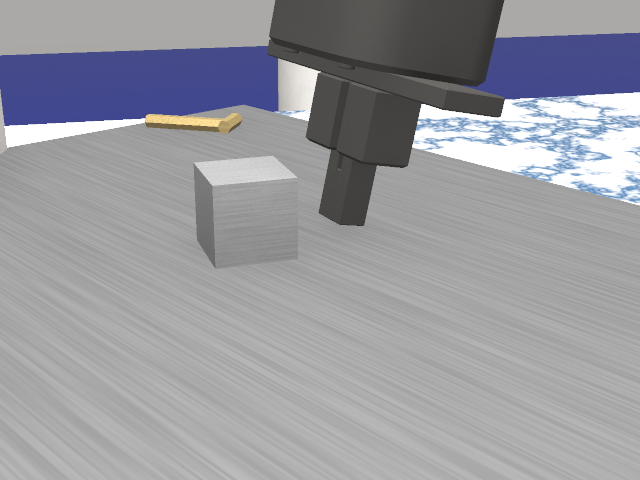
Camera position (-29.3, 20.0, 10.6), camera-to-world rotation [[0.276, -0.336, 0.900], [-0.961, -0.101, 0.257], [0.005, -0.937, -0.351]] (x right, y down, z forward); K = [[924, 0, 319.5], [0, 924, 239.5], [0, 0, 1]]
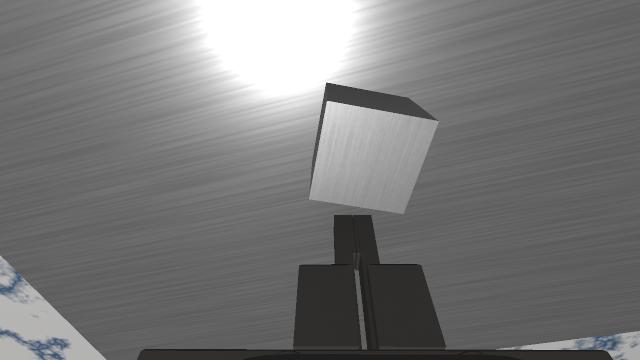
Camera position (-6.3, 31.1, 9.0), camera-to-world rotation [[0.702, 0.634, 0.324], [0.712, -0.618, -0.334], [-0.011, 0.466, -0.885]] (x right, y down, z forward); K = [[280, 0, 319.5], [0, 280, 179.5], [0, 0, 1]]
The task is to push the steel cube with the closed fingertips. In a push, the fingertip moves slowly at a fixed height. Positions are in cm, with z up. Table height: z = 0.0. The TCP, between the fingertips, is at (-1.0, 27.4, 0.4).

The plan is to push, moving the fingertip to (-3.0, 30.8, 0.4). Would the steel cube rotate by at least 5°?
Yes.

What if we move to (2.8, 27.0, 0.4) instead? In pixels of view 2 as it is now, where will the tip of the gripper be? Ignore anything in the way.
(406, 280)

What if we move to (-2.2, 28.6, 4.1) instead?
(374, 258)

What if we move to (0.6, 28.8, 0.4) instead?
(409, 226)

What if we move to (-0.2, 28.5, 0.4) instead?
(390, 219)

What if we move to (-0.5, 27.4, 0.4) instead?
(360, 231)
